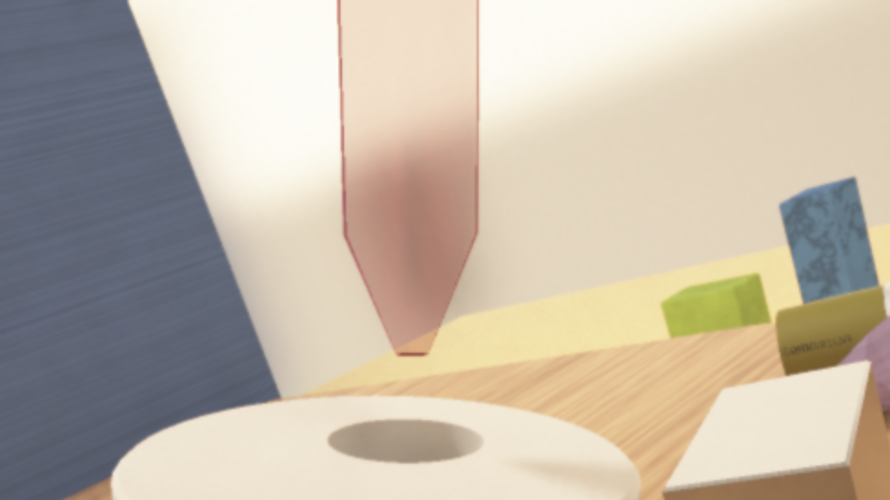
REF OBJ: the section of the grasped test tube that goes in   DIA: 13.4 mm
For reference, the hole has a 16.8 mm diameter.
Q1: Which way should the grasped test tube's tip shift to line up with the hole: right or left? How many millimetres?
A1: left, 0.6 mm
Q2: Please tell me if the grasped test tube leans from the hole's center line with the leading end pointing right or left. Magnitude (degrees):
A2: right, 1.4°
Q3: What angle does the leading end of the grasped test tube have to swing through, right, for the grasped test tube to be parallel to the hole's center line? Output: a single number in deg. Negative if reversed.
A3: -1.4
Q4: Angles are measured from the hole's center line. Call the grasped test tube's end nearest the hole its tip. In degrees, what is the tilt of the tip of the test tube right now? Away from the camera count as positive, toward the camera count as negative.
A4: -3.7°
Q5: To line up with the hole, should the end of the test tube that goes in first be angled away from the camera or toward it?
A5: away
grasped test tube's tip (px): x=412, y=354
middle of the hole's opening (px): x=405, y=439
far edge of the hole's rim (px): x=406, y=418
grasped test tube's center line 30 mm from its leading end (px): x=408, y=39
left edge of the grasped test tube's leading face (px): x=395, y=354
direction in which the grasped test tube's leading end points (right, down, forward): [0.02, 0.97, 0.24]
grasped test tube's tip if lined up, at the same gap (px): x=406, y=351
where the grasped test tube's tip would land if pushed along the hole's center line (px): x=411, y=443
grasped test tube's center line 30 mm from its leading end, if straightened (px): x=416, y=35
